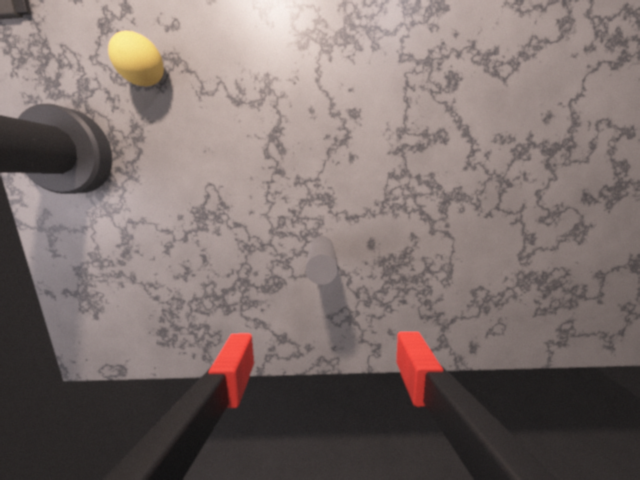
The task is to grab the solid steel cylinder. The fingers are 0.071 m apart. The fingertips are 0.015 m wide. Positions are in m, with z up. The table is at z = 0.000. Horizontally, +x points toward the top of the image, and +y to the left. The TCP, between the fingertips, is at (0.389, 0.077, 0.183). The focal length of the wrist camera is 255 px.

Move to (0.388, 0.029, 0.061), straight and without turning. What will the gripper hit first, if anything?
The solid steel cylinder

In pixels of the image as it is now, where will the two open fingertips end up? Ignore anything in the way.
(336, 269) and (410, 268)

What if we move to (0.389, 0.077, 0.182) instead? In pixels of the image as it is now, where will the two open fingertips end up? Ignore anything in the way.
(253, 348) and (396, 346)

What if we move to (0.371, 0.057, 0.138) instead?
(301, 331) and (406, 329)
